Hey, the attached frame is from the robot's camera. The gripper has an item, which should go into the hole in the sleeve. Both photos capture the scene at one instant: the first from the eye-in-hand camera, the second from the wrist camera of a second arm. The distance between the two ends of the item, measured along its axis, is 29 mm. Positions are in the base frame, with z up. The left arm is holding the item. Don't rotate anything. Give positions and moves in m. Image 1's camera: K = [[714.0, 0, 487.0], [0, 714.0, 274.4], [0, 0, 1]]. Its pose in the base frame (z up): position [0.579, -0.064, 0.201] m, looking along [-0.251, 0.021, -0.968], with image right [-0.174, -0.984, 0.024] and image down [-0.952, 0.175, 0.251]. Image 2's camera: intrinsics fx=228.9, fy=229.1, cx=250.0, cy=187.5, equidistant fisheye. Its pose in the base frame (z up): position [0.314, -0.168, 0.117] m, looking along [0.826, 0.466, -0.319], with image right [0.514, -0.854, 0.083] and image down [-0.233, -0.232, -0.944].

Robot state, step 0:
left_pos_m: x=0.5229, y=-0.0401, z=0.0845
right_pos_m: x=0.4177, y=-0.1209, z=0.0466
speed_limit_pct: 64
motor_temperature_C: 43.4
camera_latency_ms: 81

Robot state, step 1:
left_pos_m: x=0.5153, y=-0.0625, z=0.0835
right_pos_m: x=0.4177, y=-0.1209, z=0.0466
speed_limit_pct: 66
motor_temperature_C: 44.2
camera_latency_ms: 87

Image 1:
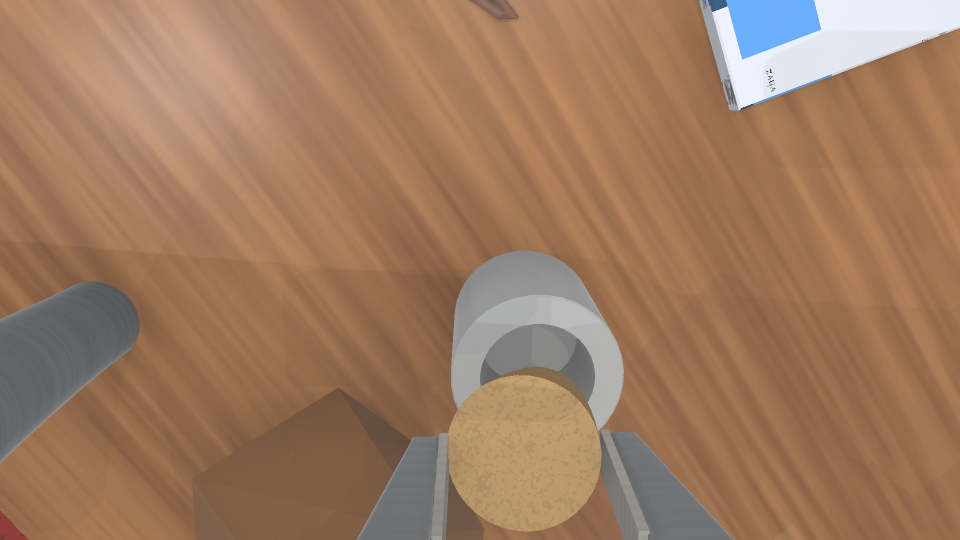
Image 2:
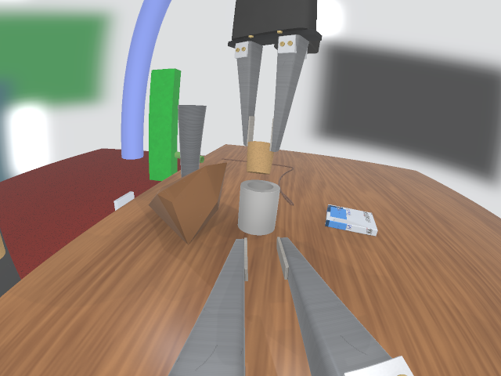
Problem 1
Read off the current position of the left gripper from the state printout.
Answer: x=0.5153, y=-0.0625, z=0.0835
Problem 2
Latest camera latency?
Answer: 87 ms
